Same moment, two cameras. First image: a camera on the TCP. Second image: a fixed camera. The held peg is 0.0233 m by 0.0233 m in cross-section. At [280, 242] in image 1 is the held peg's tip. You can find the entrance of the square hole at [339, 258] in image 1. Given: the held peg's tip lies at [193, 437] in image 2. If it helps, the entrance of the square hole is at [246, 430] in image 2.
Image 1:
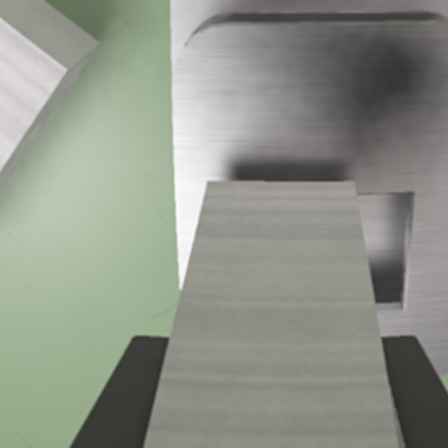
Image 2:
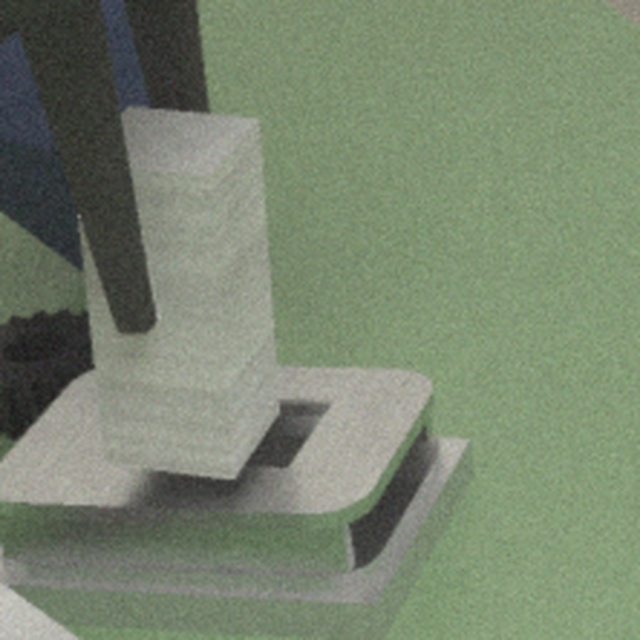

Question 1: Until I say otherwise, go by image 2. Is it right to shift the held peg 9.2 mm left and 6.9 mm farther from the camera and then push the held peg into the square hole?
Not yet. That move goes the wrong way. Tilt the held peg's rear end 5 deg left and 4 deg farther from the camera, pivoting on its tip. Shift the held peg 9.2 mm right and 6.9 mm farther from the camera. Then push it straight in.
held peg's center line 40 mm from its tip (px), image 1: [275, 416]
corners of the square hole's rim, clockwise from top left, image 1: [270, 197], [411, 194], [403, 311], [270, 315]
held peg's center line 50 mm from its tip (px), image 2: [170, 178]
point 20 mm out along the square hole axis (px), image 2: [229, 330]
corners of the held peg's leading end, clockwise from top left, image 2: [156, 397], [279, 412], [233, 479], [105, 463]
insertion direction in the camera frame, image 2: [0.09, 0.90, 0.42]
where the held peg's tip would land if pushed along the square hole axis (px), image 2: [197, 457]
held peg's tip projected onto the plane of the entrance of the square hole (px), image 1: [280, 232]

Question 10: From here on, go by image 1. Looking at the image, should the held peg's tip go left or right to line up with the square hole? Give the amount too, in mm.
right, 9.6 mm

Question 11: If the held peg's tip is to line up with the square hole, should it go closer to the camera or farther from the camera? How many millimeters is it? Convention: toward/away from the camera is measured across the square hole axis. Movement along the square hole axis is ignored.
farther, 6.4 mm
